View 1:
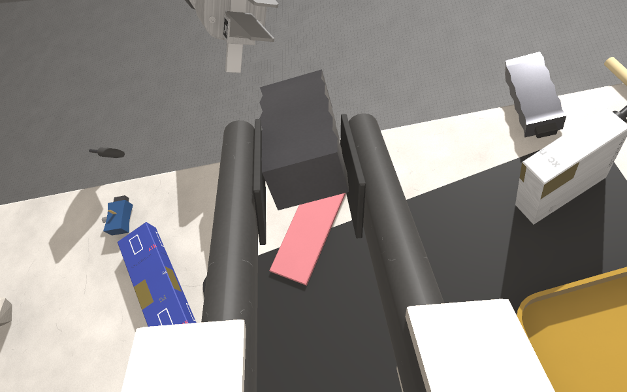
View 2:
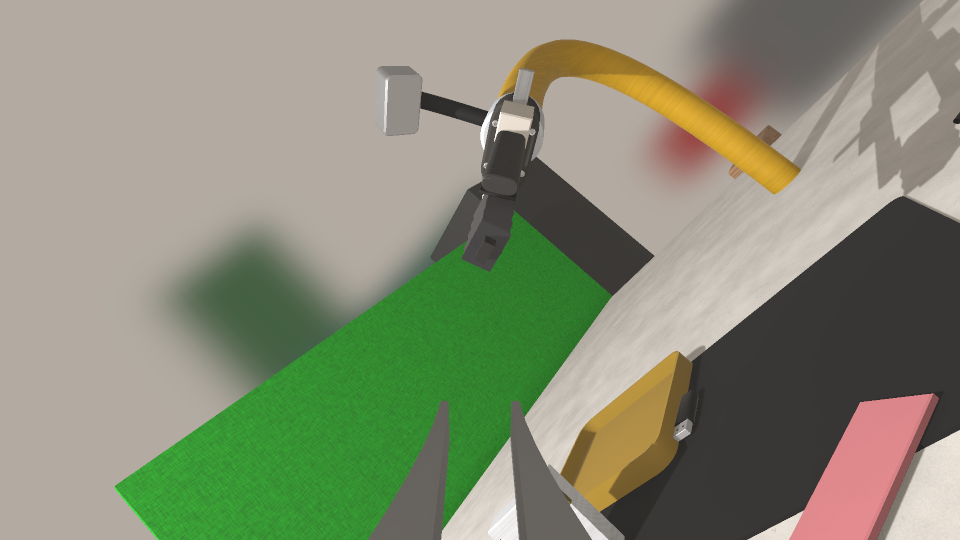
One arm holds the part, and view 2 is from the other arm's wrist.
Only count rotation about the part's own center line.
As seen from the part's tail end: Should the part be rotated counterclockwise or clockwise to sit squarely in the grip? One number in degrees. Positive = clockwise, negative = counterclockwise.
14
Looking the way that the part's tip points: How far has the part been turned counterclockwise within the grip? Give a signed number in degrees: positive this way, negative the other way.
14
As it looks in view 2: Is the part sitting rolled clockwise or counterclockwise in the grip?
Clockwise
